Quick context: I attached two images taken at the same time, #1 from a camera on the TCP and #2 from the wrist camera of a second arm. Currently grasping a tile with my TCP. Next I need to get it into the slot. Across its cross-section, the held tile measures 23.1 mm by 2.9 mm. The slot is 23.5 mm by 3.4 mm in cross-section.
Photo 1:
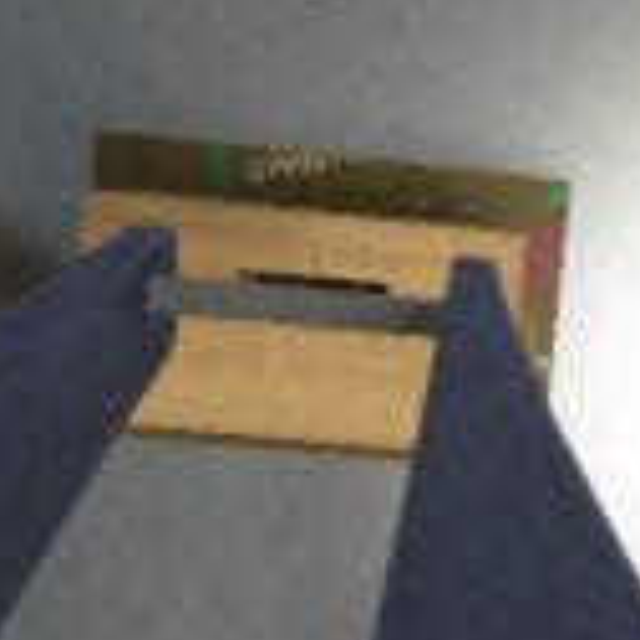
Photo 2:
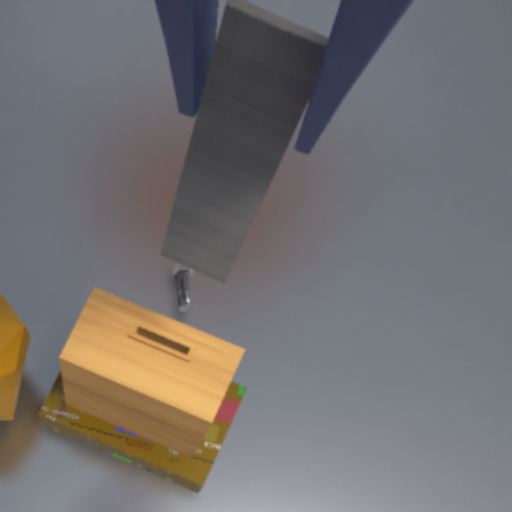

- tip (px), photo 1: (317, 300)
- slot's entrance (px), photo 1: (312, 287)
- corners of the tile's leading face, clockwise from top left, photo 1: (225, 279), (410, 296), (408, 320), (223, 303)
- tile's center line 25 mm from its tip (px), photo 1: (311, 302)
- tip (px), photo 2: (193, 266)
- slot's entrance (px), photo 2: (162, 340)
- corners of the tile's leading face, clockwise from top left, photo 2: (163, 248), (227, 277), (224, 284), (159, 255)
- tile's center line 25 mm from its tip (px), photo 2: (217, 199)
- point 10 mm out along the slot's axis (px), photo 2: (165, 325)
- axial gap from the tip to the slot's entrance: 43.1 mm
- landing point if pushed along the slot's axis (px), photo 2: (174, 340)
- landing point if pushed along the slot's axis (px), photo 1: (342, 279)
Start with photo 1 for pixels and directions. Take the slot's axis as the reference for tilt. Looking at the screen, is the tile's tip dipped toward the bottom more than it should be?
Yes
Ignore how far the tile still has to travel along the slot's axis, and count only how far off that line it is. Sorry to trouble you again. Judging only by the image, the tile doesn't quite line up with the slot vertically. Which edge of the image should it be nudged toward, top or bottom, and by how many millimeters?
Bottom, 1.1 mm
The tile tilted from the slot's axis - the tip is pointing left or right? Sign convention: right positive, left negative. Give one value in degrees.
-4
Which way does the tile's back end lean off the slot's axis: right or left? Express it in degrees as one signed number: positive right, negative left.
4
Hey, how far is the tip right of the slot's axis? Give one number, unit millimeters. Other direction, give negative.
4.7
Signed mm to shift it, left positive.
4.7 mm
